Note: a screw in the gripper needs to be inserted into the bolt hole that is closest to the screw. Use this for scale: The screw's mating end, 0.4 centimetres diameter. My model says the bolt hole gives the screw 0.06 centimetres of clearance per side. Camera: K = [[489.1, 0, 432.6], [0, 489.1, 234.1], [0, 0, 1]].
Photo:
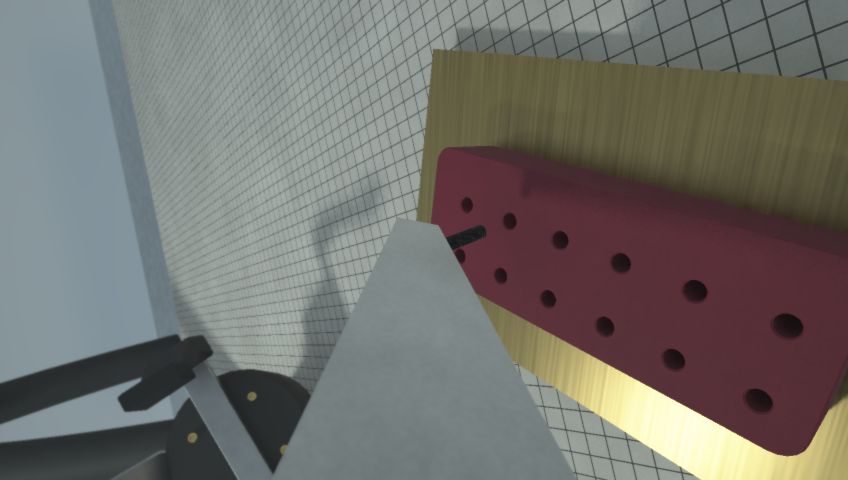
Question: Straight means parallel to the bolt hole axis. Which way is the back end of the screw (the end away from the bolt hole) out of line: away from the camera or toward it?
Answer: Away from the camera

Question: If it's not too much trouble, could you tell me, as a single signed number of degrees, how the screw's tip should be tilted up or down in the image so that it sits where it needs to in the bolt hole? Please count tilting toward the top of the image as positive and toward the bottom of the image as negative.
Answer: -7°

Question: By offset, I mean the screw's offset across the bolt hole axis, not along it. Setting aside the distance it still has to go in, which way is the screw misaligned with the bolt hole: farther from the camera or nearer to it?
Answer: Nearer

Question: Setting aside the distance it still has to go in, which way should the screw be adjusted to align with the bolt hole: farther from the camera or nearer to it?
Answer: Farther

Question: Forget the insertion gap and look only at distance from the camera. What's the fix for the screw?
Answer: Move it away from the camera.

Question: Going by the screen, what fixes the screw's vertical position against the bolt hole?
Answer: Bring it higher

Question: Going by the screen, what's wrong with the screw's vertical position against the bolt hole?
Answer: It's low

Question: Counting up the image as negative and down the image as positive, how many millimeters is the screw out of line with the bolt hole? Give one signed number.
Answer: +1.4 mm
